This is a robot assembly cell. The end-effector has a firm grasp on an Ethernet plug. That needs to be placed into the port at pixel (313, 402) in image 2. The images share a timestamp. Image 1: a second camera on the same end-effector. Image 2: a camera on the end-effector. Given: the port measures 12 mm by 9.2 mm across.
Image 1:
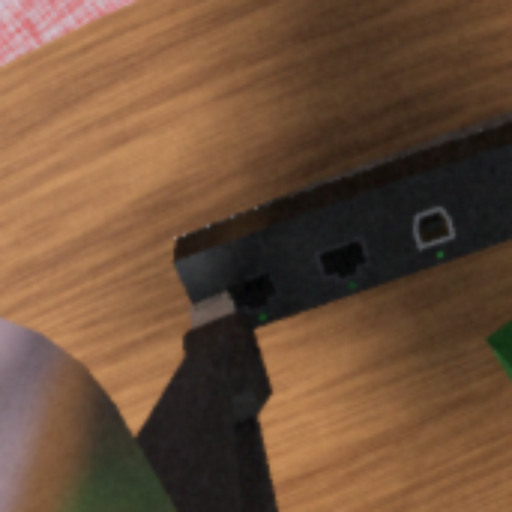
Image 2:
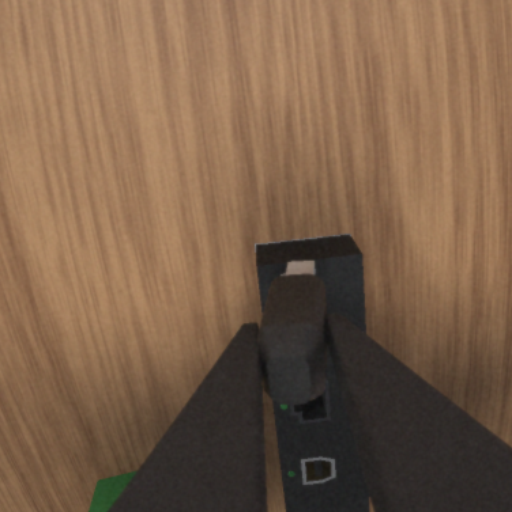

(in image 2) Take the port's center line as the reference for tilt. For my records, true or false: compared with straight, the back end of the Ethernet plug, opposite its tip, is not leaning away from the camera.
False
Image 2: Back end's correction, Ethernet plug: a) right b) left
a
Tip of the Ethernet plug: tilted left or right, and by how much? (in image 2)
Right by 9°
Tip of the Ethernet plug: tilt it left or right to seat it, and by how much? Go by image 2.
Left by 9°
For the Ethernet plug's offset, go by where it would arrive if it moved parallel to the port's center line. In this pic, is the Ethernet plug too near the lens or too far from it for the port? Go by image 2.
Too near
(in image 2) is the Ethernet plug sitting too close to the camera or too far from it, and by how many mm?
too close to the camera, 38 mm
